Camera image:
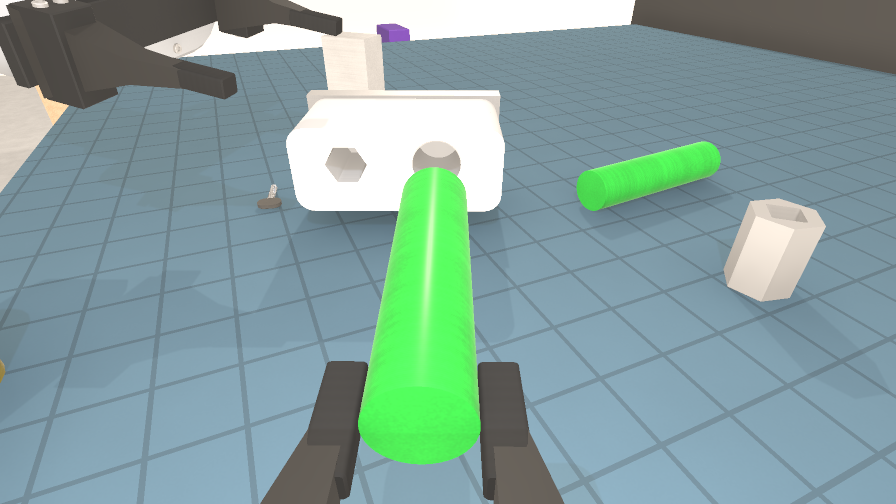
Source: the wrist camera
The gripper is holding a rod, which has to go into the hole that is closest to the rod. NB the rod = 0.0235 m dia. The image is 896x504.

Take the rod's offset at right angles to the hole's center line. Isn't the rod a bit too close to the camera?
Yes
